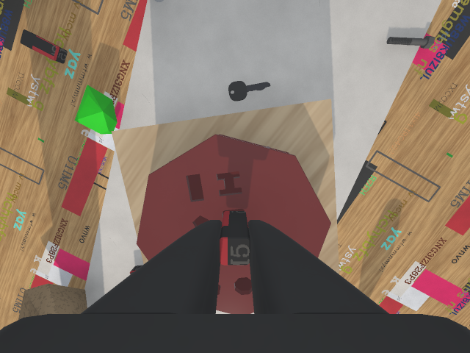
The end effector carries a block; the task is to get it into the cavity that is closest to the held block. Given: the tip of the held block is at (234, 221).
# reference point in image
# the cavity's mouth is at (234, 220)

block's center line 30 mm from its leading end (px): (234, 246)
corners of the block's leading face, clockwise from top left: (224, 211), (245, 211), (245, 231), (224, 231)
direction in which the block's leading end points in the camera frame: [0.00, -0.19, 0.98]
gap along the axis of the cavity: 7.1 mm
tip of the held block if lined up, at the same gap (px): (233, 224)
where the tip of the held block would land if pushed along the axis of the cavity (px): (235, 217)
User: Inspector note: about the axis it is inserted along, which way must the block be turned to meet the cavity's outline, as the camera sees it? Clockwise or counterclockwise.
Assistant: counterclockwise
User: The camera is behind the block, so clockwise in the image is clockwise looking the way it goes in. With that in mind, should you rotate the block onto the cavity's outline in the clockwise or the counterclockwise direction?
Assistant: Rotate it in the counterclockwise direction.
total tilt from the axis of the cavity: 3°
